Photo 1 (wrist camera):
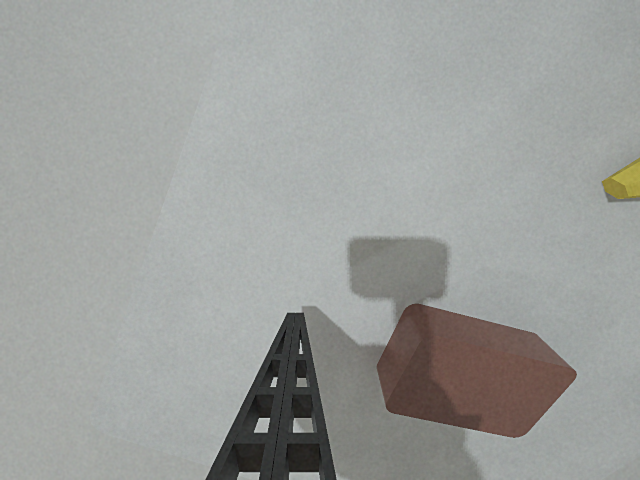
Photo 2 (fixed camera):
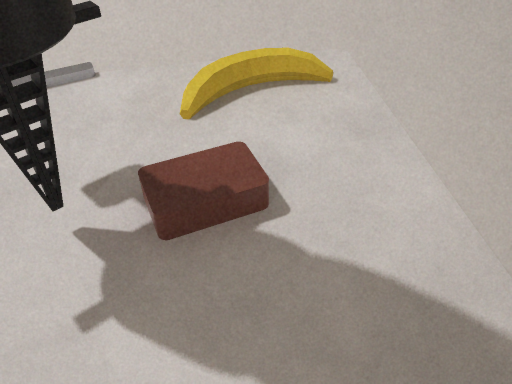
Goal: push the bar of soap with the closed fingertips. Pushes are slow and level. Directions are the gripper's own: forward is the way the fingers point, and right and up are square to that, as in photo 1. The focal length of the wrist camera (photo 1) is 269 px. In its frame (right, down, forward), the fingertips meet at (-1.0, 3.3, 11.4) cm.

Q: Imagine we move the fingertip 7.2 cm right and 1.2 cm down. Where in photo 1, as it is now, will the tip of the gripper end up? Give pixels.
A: (460, 340)

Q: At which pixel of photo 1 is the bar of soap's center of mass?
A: (466, 371)

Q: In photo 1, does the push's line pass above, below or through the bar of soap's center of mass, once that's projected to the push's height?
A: Above it

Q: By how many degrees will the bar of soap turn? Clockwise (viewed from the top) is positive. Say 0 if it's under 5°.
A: 17
